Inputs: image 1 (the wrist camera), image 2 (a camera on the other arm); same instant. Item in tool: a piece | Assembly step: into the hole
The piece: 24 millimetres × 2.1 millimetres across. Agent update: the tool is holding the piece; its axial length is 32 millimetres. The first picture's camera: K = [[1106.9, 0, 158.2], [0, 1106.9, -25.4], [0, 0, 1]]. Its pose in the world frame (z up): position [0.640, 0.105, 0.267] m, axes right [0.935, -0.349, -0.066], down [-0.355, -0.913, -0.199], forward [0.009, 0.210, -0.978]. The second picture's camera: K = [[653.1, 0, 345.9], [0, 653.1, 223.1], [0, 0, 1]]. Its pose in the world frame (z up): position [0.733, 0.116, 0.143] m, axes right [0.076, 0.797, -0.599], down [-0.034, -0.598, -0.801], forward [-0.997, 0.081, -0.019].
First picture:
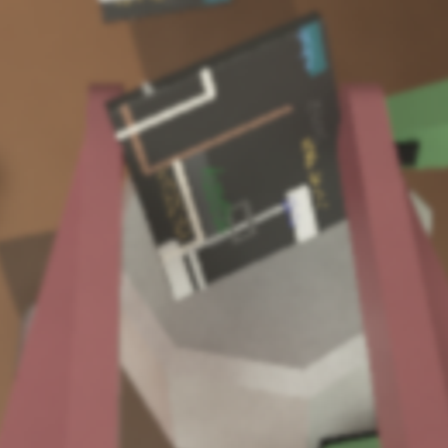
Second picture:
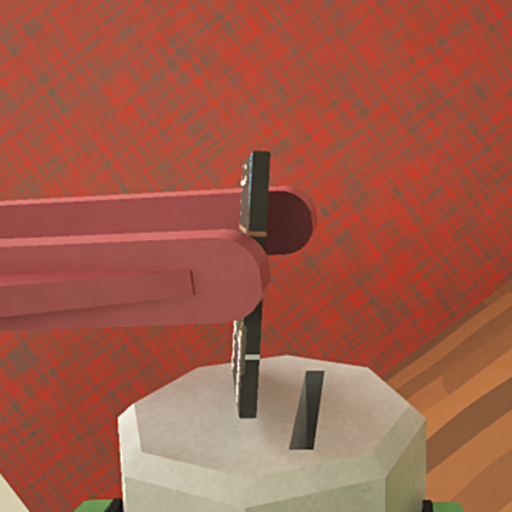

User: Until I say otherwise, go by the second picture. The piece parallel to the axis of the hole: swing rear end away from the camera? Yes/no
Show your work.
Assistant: If it were straight, the piece would be seen about 67° from end-on
It's seen about 74° from end-on
Its rear end leans 74 - 67 = 7° away from the camera, so its leading end points towards the camera
=> No
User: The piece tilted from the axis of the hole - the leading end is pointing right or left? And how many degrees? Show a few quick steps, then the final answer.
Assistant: Leading end at (242, 390)
30 mm back along its center line: (254, 172)
If it were straight, that would be at (235, 171)
The difference has a component of 17.4 px right
At about 7.58 px/mm, that's 17.4 / 7.58 = 2.3 mm
Its rear end leans asin(2.3 / 30) = 4° that way, so its leading end points left
=> Left, 4°
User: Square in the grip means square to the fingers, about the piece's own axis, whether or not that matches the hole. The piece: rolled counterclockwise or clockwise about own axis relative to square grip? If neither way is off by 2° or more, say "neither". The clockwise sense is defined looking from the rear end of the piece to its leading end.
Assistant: Counterclockwise
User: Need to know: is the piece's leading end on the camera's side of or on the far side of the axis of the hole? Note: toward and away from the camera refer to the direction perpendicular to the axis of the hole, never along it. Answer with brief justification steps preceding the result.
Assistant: The second picture: leading end at (242, 390), hole at (309, 404)
The first picture: leading end at (264, 251), hole at (257, 196)
Let g be the gap along the axis, d the offset away from the second picture's camera, and s the offset to the right in the second picture
s ≈ -9.0 mm
In the second picture it looks 2.2 mm out along the axis: 0.91 g + 0.41 d + 0.02 s = 2.2
In the first picture it looks 0.6 mm across the axis (right is positive): -0.95 d - 0.32 s = 0.6
Solving: g = 1.5 mm, d = 2.4 mm
=> Far side
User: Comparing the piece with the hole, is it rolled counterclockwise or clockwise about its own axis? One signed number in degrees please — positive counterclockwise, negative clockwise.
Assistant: 13
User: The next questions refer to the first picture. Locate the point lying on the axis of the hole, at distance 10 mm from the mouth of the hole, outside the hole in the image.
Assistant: (256, 144)
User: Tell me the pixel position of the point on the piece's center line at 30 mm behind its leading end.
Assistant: (218, 73)
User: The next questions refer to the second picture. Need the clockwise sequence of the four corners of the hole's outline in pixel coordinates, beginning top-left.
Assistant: (305, 370), (324, 370), (313, 449), (288, 449)
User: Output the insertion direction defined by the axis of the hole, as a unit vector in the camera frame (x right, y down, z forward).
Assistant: [0.01, 0.99, 0.15]
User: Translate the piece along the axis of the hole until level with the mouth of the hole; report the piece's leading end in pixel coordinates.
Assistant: (242, 400)
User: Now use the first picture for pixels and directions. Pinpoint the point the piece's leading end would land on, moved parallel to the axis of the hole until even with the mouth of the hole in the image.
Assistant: (265, 258)
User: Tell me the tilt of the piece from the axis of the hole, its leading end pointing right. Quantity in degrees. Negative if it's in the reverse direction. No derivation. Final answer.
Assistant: 8
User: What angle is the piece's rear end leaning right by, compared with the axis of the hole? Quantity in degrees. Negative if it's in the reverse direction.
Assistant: -8
